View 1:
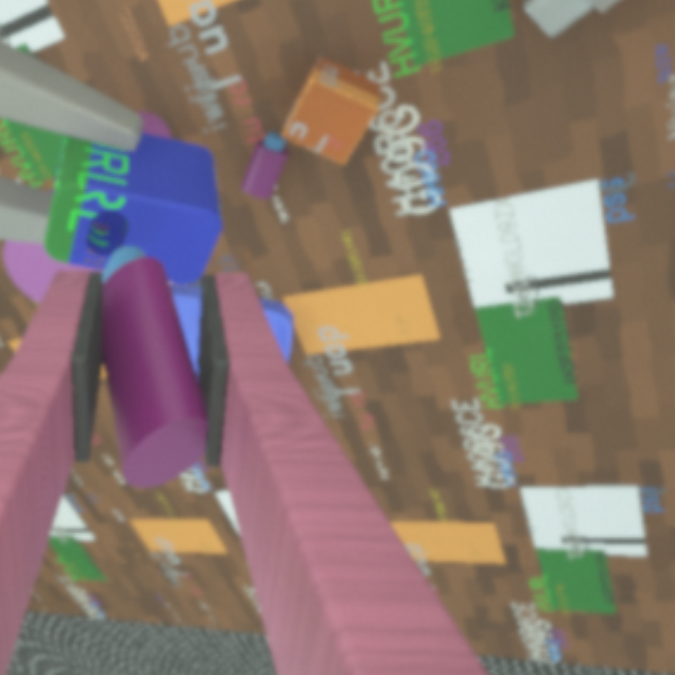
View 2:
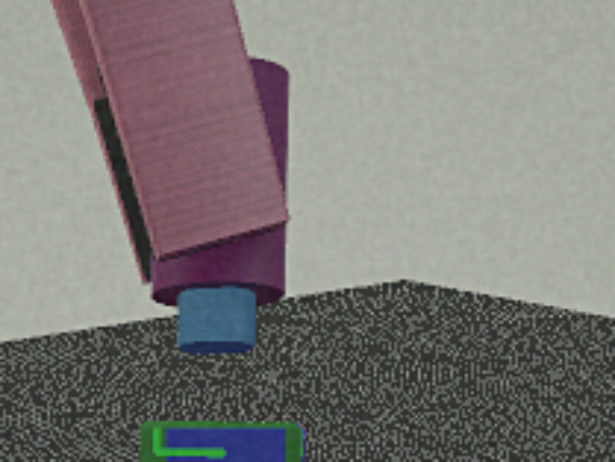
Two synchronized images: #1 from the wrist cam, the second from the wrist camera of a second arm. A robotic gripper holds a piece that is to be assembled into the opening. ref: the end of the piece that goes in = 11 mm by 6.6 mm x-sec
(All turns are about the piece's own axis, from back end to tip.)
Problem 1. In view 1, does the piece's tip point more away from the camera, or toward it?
away
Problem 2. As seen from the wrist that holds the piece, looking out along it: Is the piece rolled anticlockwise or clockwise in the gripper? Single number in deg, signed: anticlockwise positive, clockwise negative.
-23
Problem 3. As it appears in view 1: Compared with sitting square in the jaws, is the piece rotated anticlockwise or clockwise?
clockwise
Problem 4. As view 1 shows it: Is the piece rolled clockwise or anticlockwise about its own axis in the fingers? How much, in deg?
clockwise, 23 deg
